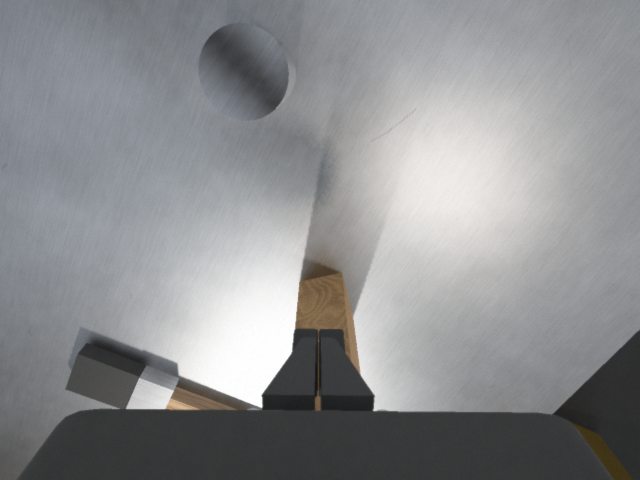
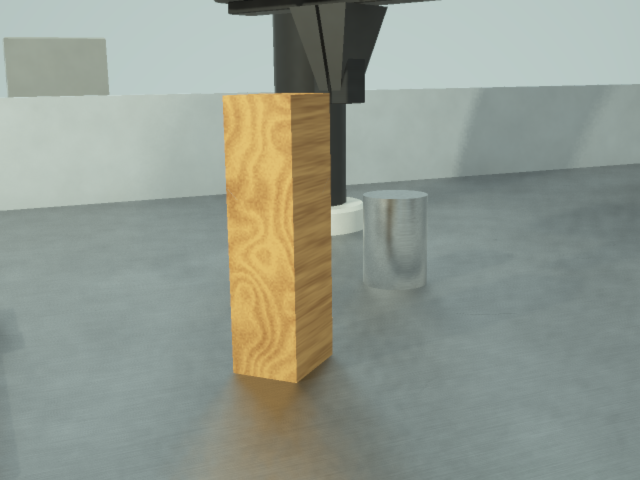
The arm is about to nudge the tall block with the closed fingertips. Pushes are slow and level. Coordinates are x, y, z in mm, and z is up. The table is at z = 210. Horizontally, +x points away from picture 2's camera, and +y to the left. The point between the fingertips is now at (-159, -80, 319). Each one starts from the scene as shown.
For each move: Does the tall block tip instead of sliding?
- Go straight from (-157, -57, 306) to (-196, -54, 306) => Yes.
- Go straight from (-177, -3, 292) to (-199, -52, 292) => Yes.
